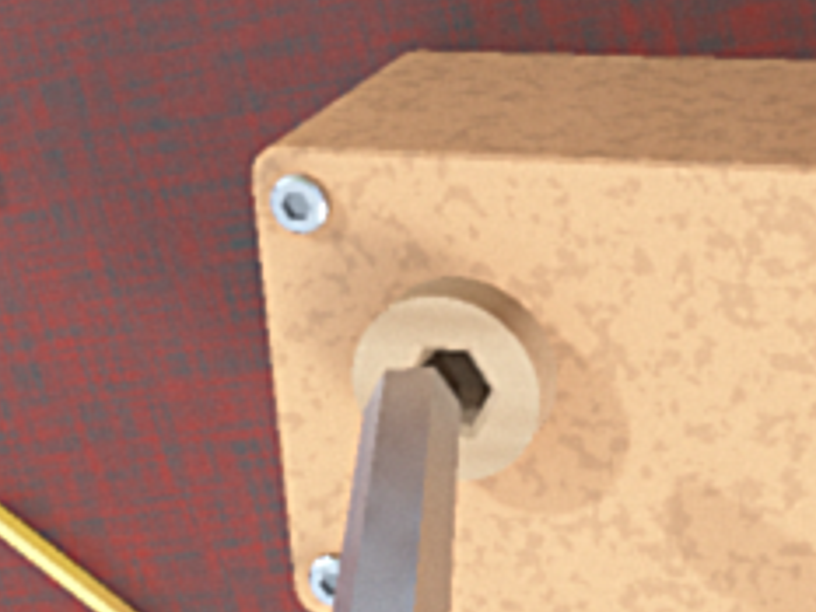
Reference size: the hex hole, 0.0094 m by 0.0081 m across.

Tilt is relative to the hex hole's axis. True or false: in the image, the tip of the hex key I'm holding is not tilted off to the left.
False
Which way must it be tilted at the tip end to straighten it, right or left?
right
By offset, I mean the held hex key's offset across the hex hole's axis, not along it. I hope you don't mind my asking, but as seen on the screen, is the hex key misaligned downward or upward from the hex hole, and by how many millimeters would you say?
Upward, 3.2 mm
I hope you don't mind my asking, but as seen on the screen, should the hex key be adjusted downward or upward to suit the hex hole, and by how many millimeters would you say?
Downward, 3.2 mm
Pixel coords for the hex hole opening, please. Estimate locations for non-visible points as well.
(445, 390)
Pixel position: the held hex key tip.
(412, 405)
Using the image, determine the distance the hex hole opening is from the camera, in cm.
21.8 cm
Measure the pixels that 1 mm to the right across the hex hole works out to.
9.6
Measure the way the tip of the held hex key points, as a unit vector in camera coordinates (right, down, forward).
[-0.01, -0.39, 0.92]
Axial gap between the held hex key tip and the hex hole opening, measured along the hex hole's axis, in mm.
11.5 mm
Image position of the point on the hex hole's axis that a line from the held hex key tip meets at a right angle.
(404, 435)
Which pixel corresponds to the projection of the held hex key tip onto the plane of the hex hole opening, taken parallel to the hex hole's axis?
(452, 361)
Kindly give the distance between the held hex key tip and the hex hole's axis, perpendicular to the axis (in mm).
3.4
